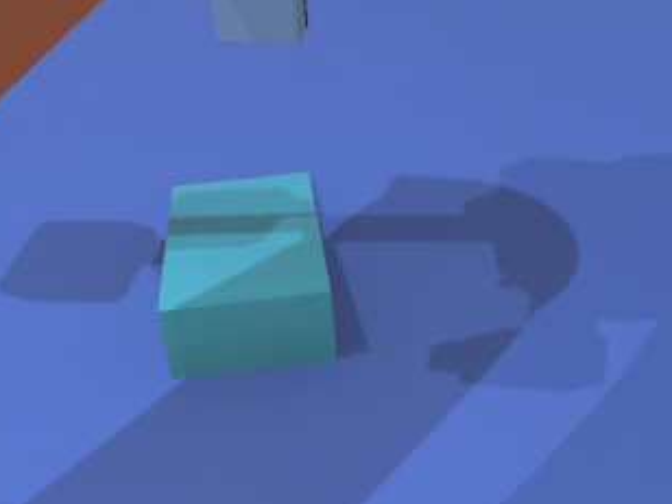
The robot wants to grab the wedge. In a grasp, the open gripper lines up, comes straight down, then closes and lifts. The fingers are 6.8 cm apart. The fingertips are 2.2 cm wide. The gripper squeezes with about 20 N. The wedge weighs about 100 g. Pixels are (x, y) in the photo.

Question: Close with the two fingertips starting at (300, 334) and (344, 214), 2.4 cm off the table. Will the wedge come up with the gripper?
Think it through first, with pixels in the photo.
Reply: Way in: clear.
The fingers overlap it by 0.6 cm from their tips.
They meet a corner or a slope.
That's too steep for friction to hold.
Answer: No.
